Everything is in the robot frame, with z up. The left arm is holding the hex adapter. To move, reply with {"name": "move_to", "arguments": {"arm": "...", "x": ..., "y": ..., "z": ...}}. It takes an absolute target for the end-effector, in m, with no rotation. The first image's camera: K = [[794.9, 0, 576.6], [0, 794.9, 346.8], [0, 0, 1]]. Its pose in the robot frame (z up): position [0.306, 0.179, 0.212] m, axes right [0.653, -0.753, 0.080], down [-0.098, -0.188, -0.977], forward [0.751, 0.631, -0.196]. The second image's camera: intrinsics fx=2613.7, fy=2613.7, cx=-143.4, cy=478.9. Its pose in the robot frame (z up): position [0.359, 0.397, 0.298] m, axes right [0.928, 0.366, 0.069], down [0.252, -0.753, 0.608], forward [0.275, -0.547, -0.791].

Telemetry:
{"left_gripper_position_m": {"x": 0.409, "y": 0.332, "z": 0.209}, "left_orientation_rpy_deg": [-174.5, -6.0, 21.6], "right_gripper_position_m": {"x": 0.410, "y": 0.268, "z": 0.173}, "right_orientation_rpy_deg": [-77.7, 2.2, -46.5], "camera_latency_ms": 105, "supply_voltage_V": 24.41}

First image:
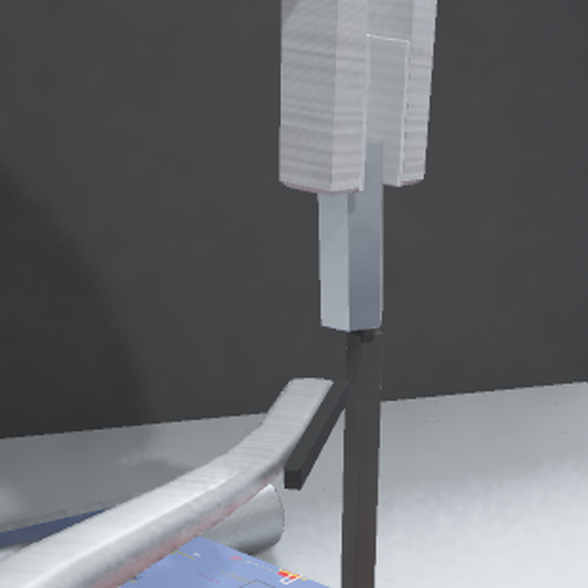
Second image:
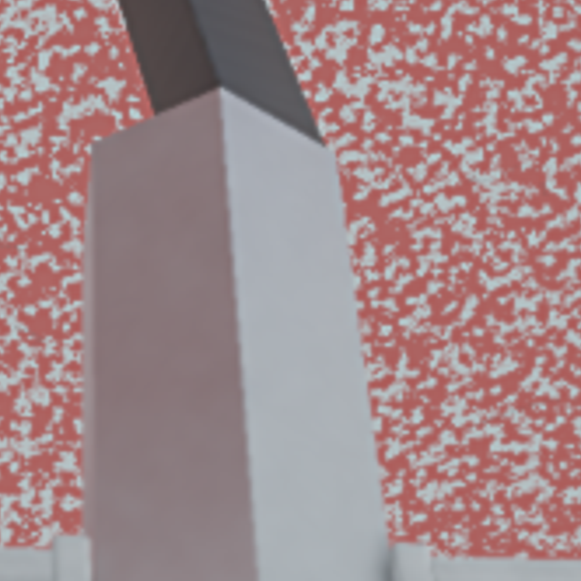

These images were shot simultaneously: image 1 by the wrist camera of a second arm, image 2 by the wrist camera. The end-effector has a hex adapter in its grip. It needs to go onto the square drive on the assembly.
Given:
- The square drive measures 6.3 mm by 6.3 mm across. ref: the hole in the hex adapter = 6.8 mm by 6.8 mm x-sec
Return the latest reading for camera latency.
105 ms
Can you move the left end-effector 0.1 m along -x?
{"name": "move_to", "arguments": {"arm": "left", "x": 0.309, "y": 0.332, "z": 0.209}}
